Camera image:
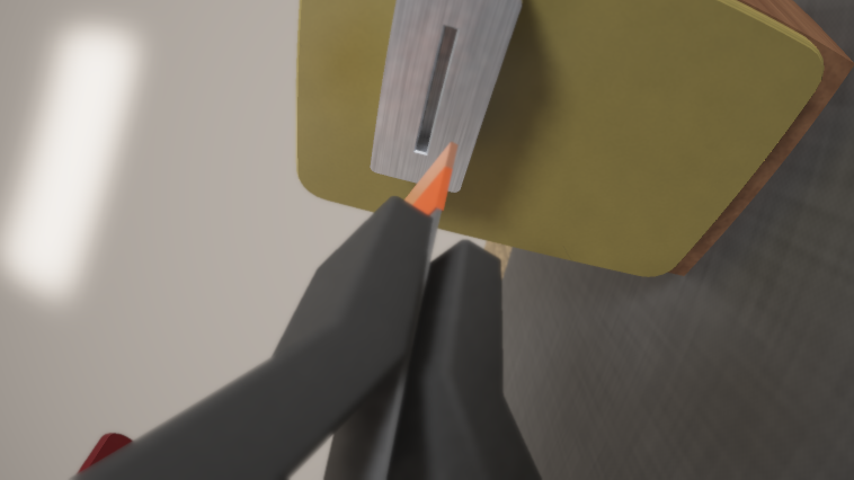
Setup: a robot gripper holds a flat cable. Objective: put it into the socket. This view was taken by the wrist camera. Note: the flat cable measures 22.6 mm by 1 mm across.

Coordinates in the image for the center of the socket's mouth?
(434, 96)
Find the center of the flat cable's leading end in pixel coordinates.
(418, 187)
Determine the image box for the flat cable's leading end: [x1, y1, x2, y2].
[387, 141, 458, 223]
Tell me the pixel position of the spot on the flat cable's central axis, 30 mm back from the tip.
(365, 398)
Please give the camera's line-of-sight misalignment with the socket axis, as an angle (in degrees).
35°
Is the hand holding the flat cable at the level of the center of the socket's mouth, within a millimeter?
no
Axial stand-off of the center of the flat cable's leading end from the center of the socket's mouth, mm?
13 mm
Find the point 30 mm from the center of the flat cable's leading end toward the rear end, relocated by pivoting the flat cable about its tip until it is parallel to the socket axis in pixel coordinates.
(368, 389)
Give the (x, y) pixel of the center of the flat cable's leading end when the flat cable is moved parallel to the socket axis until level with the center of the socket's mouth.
(433, 132)
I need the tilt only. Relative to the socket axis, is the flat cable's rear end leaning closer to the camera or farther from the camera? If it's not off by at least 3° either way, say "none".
farther
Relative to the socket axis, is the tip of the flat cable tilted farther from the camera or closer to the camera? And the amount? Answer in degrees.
closer, 8°
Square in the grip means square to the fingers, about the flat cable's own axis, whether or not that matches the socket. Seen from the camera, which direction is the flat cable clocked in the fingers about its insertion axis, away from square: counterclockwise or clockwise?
counterclockwise
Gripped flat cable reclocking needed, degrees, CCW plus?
-9°
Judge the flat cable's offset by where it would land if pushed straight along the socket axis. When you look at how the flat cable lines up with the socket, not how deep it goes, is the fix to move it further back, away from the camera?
No
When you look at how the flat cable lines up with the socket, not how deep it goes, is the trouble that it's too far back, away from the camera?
Yes
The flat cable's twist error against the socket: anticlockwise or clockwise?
The twist error is clockwise.
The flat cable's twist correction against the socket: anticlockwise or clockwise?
The twist correction is anticlockwise.
